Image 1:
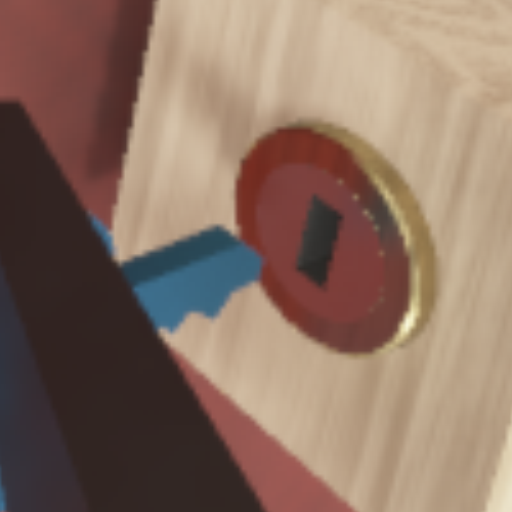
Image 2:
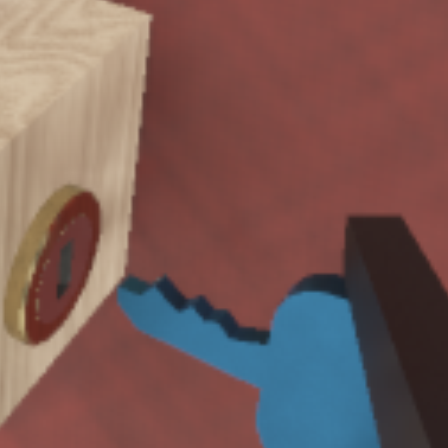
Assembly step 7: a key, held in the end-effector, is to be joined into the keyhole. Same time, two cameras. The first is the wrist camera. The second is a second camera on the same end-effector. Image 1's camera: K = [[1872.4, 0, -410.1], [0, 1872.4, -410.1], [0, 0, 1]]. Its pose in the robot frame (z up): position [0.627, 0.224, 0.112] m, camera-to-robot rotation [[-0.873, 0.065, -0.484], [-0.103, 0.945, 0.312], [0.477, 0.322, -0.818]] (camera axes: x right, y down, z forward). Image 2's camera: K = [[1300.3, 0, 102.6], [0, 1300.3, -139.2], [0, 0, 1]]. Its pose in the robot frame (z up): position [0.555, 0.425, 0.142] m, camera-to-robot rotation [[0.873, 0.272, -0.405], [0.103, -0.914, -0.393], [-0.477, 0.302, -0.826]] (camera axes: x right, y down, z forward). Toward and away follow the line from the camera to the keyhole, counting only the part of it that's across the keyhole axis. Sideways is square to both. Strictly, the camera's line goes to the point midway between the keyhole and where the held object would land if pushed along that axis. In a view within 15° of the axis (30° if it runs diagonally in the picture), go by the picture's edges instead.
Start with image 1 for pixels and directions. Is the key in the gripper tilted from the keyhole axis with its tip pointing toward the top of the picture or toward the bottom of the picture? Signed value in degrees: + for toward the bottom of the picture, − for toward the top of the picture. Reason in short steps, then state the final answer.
Tip at (248, 259)
10 mm back along its center line: (163, 294)
If it were straight, that would be at (159, 292)
The difference has a component of 3.0 px toward the bottom of the picture
At about 13.77 px/mm, that's 3.0 / 13.77 = 0.2 mm
Its back end leans asin(0.2 / 10) = 1° that way, so its tip points toward the top of the picture
Answer: -1
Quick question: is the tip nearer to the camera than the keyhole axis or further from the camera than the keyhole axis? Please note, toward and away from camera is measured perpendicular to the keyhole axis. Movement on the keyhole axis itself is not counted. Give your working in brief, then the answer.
Image 1: tip at (248, 259), keyhole at (318, 242)
Image 2: tip at (122, 287), keyhole at (64, 269)
Let g be the gap along the axis, d the offset away from image 1's camera, and s the offset downward in image 1
s ≈ -0.6 mm
In image 1 it looks 5.8 mm out along the axis: 0.72 g + 0.69 d = 5.8
In image 2 it looks -0.7 mm across the axis (down is positive): -1.0 d + 0.06 s = -0.7
Solving: g = 7.4 mm, d = 0.7 mm
Answer: further
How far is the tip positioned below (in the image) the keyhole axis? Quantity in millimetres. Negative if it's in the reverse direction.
-0.6
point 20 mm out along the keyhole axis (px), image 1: (143, 307)
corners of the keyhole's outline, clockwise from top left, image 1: (313, 193), (343, 215), (324, 291), (294, 268)
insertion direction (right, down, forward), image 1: [0.88, -0.09, 0.47]
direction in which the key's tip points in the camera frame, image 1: [0.86, -0.10, 0.51]
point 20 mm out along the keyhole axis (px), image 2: (217, 335)
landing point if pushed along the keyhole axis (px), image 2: (68, 264)
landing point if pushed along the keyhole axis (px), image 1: (310, 236)
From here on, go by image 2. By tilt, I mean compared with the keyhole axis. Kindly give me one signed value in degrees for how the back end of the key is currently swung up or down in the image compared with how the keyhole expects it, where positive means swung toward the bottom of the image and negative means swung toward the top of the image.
+2°
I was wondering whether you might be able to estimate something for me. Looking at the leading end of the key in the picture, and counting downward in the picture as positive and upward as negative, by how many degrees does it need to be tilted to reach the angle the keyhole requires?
+2°
